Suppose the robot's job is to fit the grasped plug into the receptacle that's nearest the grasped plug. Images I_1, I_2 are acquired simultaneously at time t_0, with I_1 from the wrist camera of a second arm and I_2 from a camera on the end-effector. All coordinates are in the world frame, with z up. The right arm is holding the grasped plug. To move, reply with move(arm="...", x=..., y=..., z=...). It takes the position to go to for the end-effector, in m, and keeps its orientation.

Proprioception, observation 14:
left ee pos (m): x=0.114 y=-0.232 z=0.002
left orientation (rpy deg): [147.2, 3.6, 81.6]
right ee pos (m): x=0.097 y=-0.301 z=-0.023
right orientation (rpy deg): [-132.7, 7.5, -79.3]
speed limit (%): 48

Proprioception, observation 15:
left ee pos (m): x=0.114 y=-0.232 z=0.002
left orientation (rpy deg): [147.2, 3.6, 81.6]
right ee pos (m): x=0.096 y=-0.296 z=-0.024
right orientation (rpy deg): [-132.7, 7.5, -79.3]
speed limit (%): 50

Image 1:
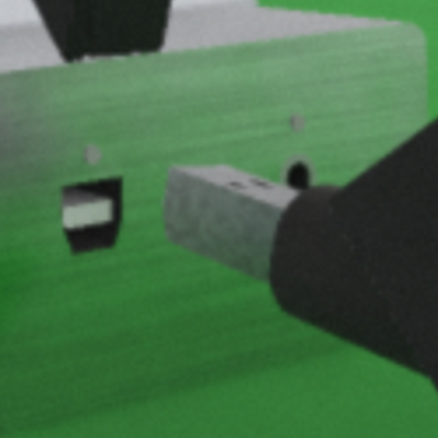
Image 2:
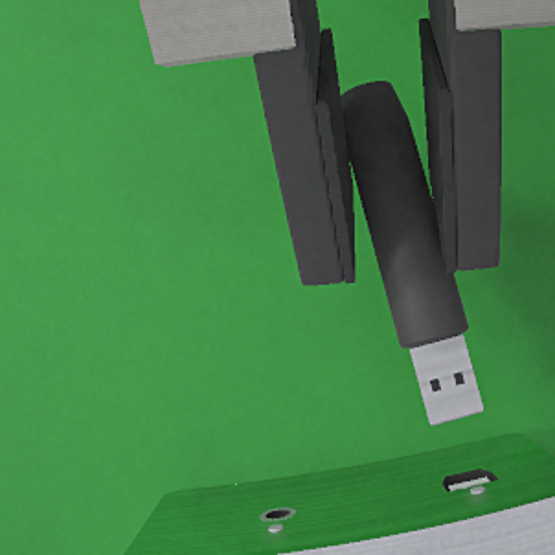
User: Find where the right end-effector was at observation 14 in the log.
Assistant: x=0.097 y=-0.301 z=-0.023
